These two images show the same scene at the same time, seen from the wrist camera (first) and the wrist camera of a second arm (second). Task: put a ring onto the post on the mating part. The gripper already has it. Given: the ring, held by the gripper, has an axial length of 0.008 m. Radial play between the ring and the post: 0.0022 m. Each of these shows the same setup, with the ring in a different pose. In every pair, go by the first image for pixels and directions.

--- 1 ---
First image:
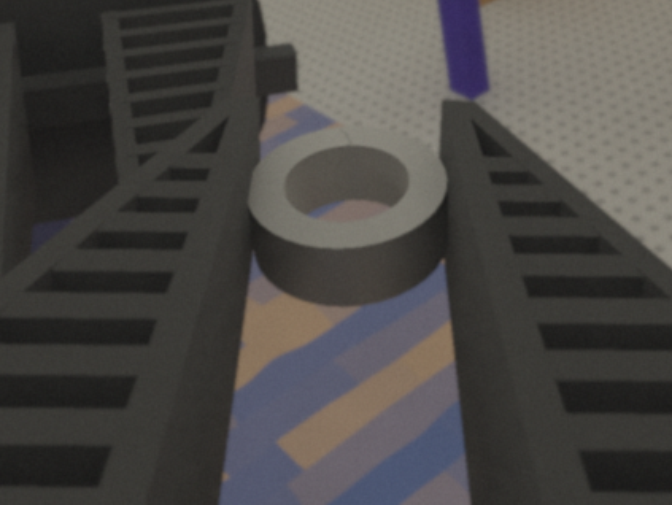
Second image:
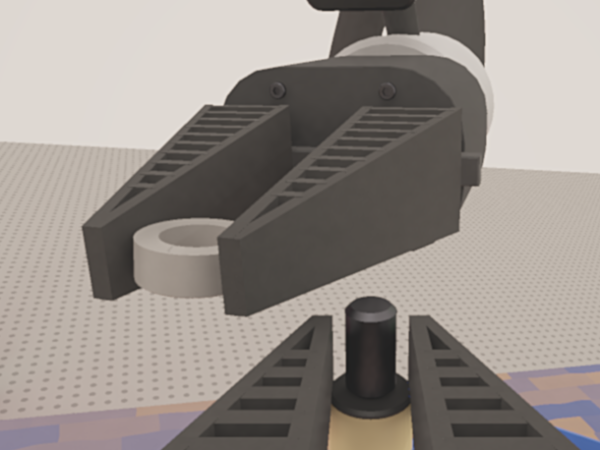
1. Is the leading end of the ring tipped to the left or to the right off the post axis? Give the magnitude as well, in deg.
right, 4°

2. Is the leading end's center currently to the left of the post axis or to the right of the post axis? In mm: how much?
right, 33 mm

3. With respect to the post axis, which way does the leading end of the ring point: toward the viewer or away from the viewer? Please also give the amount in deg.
away, 2°
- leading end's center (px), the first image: [351, 238]
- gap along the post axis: 5 mm

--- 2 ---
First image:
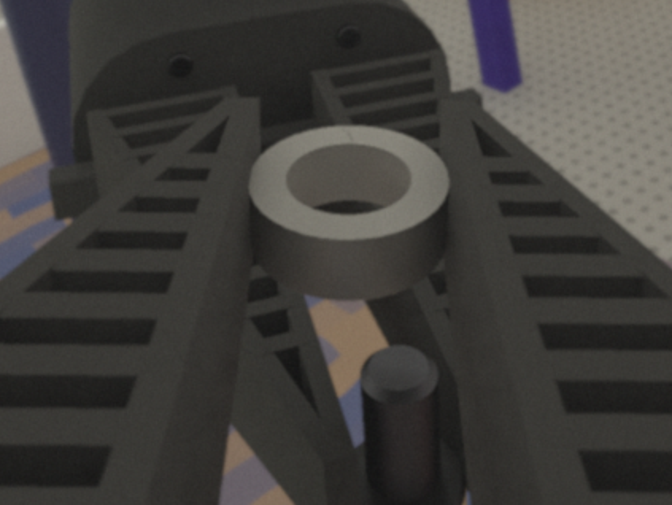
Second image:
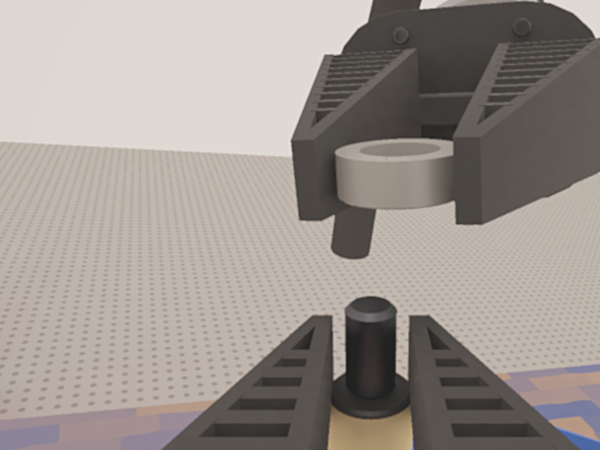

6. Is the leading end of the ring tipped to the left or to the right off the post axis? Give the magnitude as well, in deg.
left, 3°

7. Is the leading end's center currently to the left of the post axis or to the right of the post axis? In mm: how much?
left, 5 mm

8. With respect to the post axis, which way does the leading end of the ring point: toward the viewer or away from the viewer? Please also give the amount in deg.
0°
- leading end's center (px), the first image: [349, 236]
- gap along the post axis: 21 mm

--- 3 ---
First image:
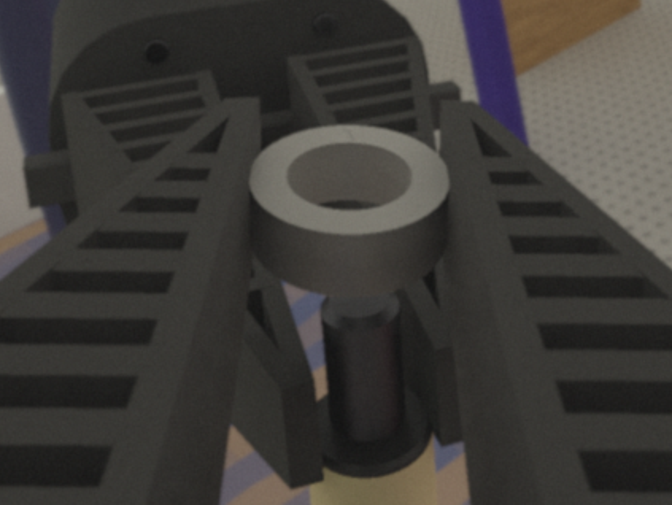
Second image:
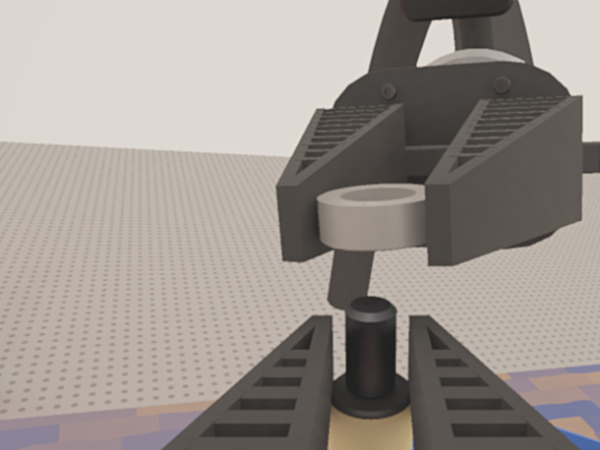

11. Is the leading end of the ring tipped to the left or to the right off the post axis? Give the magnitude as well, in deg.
left, 4°

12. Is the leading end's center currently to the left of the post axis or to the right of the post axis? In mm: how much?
left, 1 mm

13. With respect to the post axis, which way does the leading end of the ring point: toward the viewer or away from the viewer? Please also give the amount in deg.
away, 4°
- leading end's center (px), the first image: [348, 234]
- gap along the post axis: 12 mm
